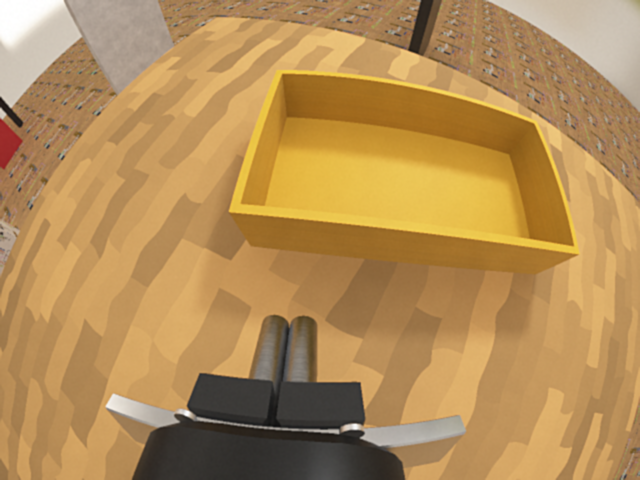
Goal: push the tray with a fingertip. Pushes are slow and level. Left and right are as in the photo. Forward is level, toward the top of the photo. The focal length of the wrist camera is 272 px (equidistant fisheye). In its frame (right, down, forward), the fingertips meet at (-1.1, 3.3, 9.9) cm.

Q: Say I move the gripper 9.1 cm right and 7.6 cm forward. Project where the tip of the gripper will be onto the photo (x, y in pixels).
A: (469, 169)

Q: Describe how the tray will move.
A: It slides, and turns counterclockwise by about 15° (seen from above).

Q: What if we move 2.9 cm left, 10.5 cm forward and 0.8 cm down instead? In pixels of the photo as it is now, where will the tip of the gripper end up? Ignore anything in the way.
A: (250, 131)

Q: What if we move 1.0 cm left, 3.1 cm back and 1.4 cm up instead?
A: (254, 414)

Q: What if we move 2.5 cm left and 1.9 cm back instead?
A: (224, 371)
